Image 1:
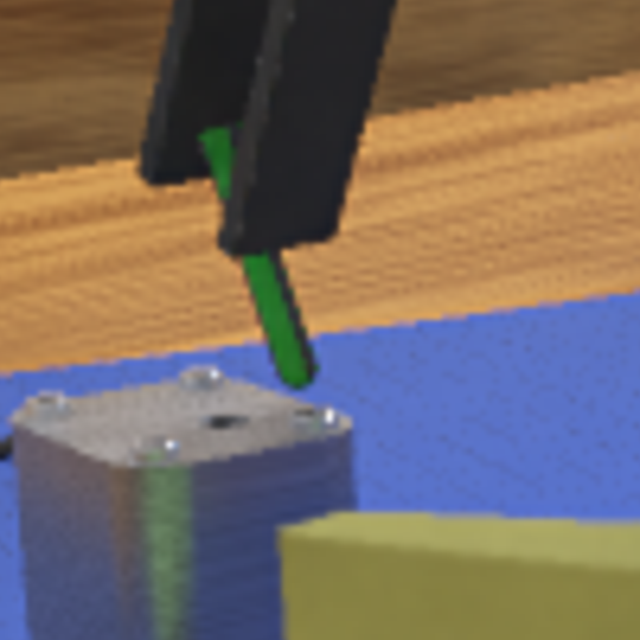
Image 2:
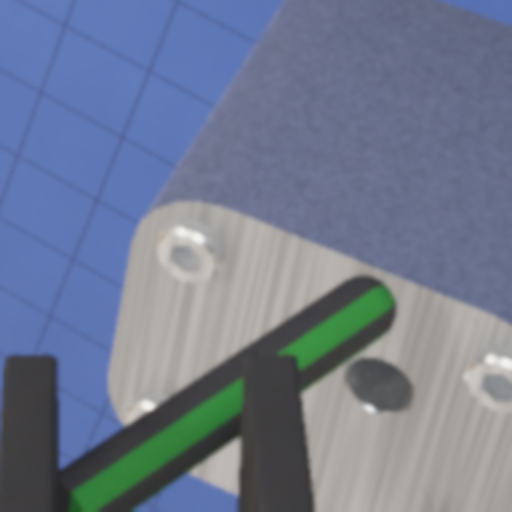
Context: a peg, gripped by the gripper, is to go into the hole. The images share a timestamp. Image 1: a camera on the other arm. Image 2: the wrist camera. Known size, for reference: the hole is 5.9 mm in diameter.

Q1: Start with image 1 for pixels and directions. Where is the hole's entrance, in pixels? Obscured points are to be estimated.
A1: (224, 421)
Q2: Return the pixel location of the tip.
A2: (303, 388)
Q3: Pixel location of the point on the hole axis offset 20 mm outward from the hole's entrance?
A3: (215, 256)
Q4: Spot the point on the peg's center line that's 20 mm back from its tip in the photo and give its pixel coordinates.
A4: (252, 235)
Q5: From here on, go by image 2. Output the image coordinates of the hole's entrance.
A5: (379, 386)
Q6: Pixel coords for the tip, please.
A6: (385, 293)
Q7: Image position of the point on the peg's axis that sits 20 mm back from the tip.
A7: (205, 416)
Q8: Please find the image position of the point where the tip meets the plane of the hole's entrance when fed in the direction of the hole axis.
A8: (392, 279)
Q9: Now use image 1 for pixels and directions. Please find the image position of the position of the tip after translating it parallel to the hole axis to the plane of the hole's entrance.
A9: (304, 403)
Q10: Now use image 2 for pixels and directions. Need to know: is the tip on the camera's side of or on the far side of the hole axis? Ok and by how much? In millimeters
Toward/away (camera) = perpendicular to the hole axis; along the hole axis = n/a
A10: 11.8 mm to the camera's side
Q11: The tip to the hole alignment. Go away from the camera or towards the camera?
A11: Away
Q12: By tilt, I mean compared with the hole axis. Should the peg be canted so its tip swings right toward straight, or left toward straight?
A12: Left
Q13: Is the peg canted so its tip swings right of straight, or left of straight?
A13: Right
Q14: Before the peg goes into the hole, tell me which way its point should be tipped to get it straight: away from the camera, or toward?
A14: Away
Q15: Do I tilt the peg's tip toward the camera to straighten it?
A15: No.
